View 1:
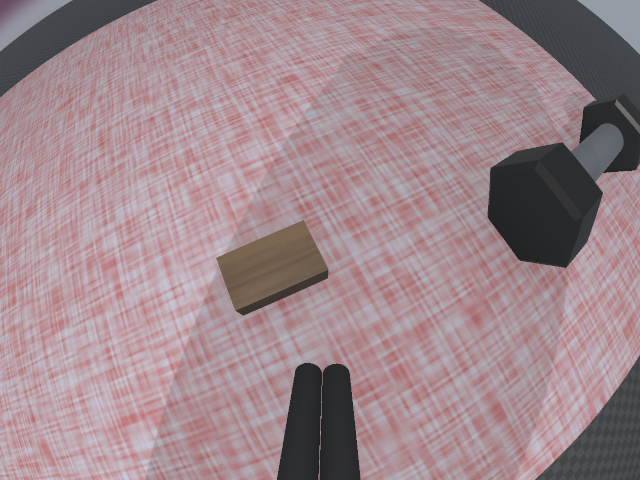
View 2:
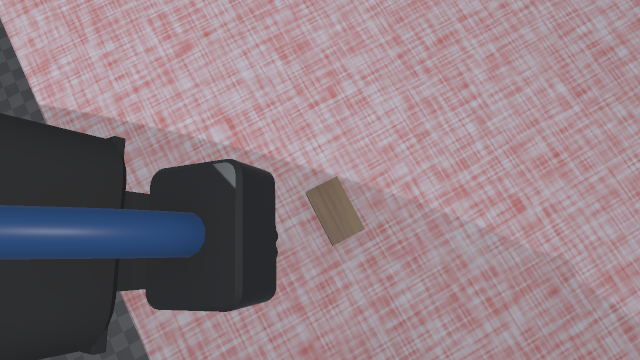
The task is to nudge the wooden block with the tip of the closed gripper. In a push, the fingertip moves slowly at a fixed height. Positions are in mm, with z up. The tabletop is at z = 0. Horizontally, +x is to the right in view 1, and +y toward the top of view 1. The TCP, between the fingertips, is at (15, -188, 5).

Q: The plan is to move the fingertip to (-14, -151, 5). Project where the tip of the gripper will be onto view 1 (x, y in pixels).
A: (257, 291)

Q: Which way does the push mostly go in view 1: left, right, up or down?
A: up

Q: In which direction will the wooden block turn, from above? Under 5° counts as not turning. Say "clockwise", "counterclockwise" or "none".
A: clockwise
